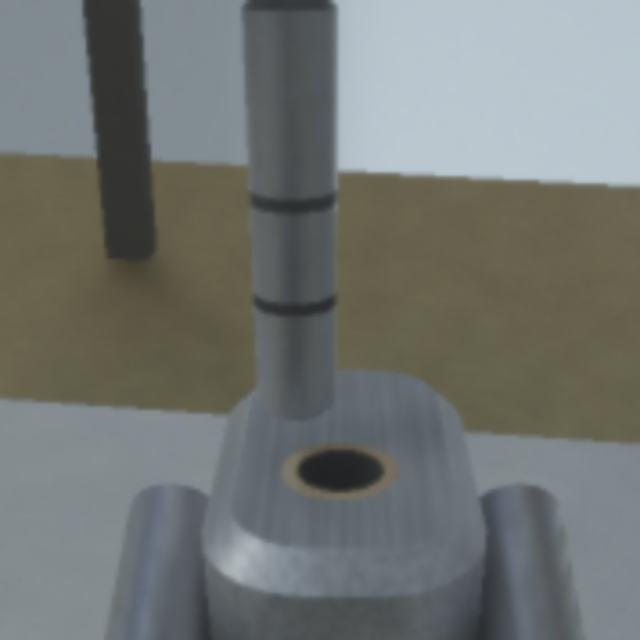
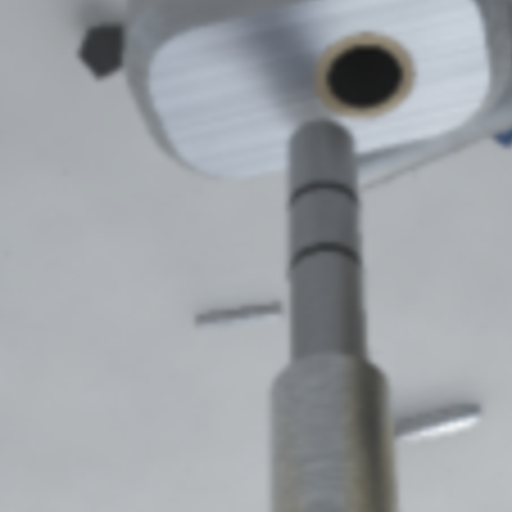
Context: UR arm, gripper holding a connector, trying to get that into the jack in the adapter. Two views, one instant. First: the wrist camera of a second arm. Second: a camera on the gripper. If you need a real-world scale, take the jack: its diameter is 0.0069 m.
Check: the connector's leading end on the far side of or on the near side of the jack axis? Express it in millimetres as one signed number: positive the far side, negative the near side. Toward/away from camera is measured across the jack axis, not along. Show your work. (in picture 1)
Picture 1: tip at (297,409), jack at (340,470)
Picture 2: tip at (321,141), jack at (364,77)
Let g be the gap along the axis, d the offset away from picture 1's camera, and s the offset to the right in picture 1
s ≈ -3.4 mm
In picture 1 it looks 5.0 mm out along the axis: 0.87 g + 0.49 d + 0.01 s = 5.0
In picture 2 it looks -4.5 mm across the axis (right is positive): -0.98 d - 0.17 s = -4.5
Solving: g = 2.9 mm, d = 5.2 mm
Answer: 5.2
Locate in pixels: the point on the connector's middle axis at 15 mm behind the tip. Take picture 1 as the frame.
(293,223)
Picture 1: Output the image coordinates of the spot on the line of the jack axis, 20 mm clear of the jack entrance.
(340,212)
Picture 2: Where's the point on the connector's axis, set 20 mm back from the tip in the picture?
(327,300)
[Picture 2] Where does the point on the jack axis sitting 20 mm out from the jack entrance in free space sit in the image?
(377,234)
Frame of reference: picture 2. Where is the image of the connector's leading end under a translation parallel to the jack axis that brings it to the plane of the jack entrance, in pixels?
(320,120)
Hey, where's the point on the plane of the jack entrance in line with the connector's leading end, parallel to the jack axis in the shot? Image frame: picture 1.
(298,440)
